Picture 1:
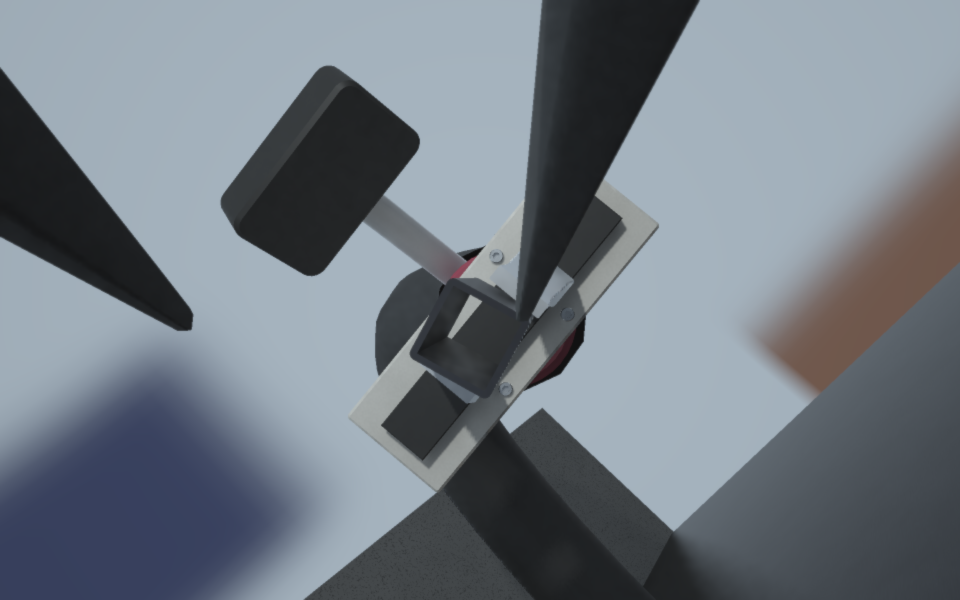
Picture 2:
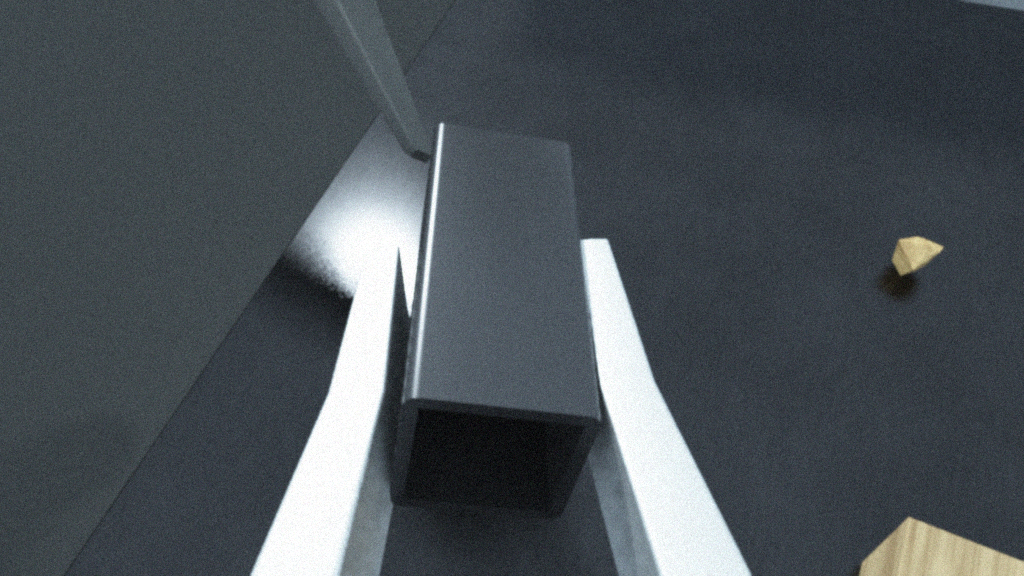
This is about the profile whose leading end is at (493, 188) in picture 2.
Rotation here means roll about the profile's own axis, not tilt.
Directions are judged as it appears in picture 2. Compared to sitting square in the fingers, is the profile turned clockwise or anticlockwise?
Clockwise

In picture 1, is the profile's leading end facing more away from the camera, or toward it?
Toward
